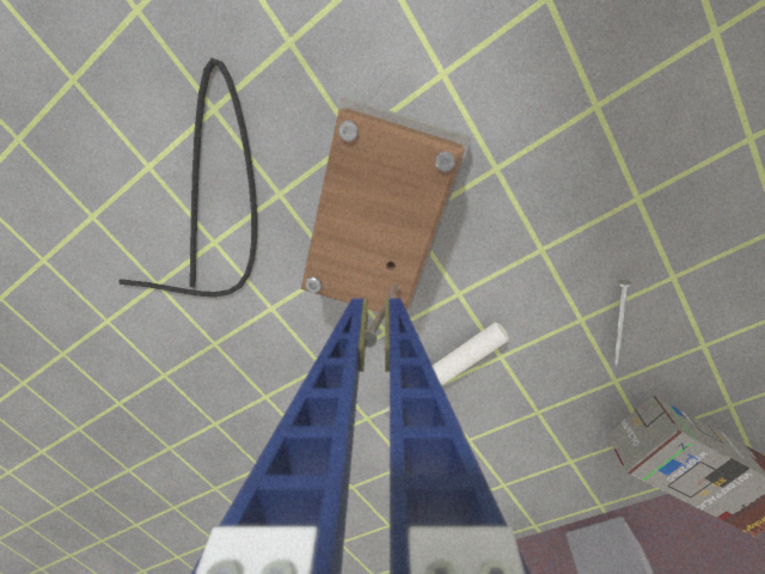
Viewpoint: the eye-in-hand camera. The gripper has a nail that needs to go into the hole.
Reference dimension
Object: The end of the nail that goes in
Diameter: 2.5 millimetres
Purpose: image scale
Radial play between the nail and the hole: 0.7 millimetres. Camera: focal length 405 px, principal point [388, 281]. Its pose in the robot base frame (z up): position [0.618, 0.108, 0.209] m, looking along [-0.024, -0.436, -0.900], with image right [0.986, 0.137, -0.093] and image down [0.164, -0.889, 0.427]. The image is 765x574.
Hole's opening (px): [390, 265]
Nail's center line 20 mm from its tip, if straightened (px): [393, 306]

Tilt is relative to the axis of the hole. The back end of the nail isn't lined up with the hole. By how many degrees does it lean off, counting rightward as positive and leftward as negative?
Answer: -8°

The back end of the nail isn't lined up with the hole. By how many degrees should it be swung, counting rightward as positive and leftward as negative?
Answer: +8°
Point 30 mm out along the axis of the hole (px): [383, 300]

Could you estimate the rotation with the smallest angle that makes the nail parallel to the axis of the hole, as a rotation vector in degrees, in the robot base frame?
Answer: [3, 8, 0]

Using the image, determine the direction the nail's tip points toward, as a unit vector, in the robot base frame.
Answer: [0.13, -0.05, -0.99]

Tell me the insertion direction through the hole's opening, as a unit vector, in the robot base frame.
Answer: [0.00, 0.00, -1.00]
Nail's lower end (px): [397, 283]

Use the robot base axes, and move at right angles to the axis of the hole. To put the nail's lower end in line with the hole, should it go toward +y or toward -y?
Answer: +y

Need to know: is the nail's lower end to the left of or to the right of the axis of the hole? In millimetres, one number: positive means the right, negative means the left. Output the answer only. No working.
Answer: 4.2

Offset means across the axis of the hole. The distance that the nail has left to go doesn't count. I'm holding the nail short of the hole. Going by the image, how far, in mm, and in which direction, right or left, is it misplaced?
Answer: 4.2 mm, right
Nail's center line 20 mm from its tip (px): [387, 303]
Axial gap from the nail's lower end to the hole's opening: 0.9 mm
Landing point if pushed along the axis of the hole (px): [398, 282]

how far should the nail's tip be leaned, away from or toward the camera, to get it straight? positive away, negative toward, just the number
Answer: -3°

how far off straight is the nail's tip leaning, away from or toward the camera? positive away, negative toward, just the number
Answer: +3°
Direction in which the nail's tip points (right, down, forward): [0.21, -0.35, 0.91]
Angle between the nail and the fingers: 14 degrees

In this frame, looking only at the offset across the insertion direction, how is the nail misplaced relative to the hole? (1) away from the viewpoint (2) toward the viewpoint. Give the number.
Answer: 1

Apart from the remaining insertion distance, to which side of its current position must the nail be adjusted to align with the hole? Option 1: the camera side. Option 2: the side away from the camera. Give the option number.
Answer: 1
